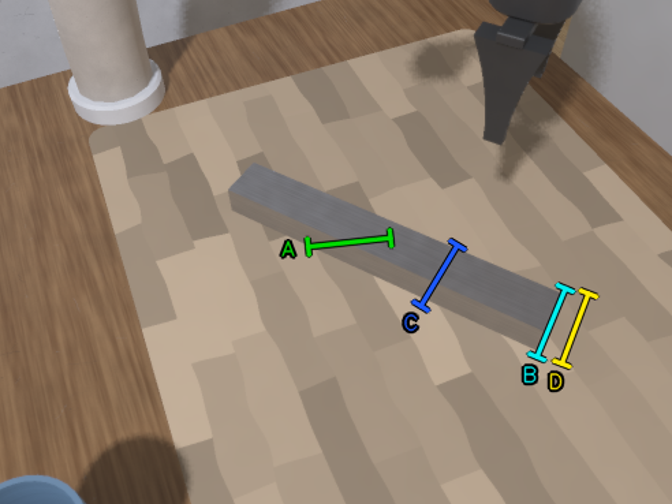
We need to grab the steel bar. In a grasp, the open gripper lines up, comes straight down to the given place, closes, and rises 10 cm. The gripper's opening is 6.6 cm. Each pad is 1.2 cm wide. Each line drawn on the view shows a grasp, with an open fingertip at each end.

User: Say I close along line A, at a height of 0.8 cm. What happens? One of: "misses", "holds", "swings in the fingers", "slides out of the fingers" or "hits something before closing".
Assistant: hits something before closing
